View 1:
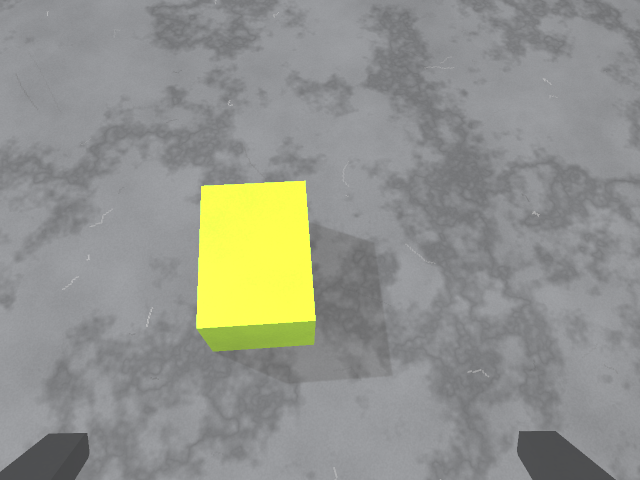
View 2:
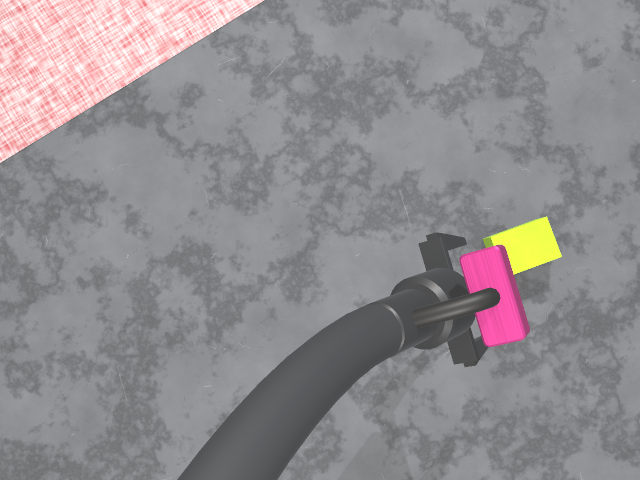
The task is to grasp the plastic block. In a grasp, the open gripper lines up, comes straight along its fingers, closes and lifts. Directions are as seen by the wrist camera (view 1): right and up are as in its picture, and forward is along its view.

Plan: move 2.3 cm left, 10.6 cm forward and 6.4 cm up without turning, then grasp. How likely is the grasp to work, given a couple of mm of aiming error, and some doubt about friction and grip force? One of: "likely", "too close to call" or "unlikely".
unlikely
